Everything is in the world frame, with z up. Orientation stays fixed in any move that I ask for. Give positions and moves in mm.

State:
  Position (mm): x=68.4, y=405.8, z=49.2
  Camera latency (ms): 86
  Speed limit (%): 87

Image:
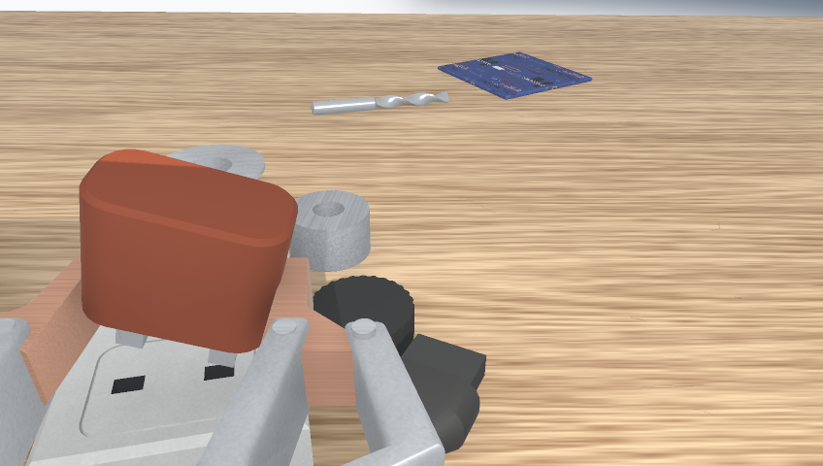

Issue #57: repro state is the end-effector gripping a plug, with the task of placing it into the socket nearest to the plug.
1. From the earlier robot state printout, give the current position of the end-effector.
x=68.4, y=405.8, z=49.2
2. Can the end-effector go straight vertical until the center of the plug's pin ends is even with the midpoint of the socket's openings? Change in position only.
x=0.0, y=0.0, z=-8.4
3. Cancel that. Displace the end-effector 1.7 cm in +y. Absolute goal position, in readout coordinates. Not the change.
x=68.4, y=422.8, z=49.2
